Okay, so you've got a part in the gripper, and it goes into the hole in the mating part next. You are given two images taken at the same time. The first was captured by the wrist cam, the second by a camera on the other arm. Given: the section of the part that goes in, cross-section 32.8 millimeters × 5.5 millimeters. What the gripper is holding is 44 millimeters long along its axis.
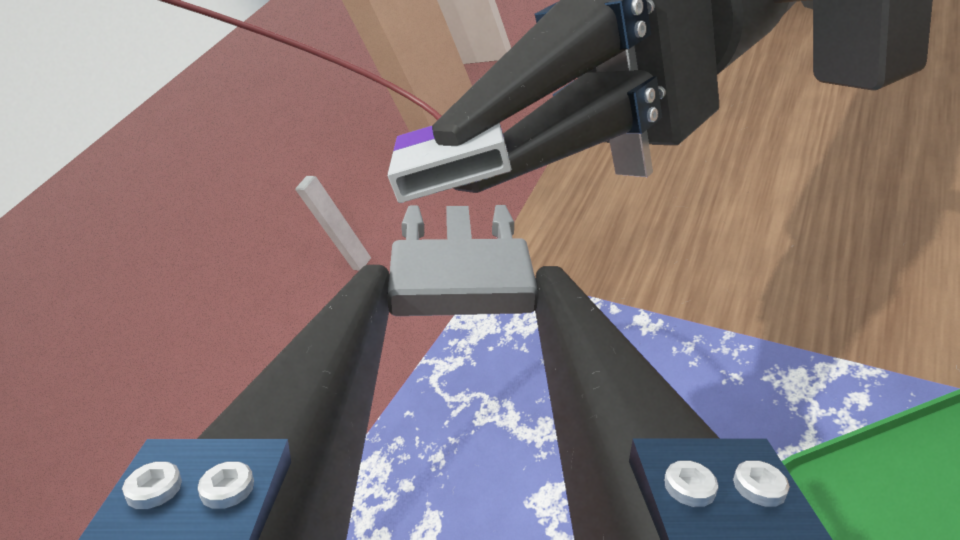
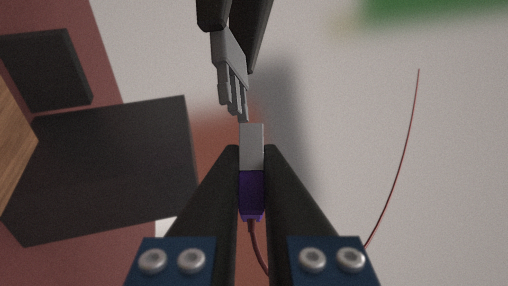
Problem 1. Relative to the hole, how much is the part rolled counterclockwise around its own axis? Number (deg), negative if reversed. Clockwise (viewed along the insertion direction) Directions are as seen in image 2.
-17
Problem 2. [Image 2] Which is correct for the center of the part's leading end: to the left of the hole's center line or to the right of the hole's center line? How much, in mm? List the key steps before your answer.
Leading end at (235, 113), hole at (251, 137)
Gap along the axis ≈ 13.0 mm
Pushed straight in, it lands at (234, 137)
Its miss has a component of 16.4 px left
Scale that way ≈ 2.01 px/mm
Offset = 16.4 / 2.01 = 8.2 mm
Final answer: left, 8.2 mm
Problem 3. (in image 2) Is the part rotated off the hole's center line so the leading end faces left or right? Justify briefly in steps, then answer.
Leading end at (235, 113)
30 mm back along its center line: (230, 62)
If it were straight, that would be at (235, 62)
The difference has a component of 5.1 px left
At about 1.86 px/mm, that's 5.1 / 1.86 = 2.7 mm
Its back end leans asin(2.7 / 30) = 5° that way, so its leading end points right
Final answer: right
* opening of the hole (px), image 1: (449, 173)
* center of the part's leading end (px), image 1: (457, 213)
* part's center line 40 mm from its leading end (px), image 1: (462, 294)
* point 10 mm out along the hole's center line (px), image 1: (449, 185)
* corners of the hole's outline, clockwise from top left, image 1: (394, 178), (498, 147), (504, 167), (402, 197)
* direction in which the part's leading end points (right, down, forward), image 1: [-0.07, -0.58, 0.81]
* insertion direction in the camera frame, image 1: [-0.04, -0.51, 0.86]
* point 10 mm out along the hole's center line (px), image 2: (251, 118)
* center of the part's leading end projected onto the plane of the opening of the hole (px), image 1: (456, 195)
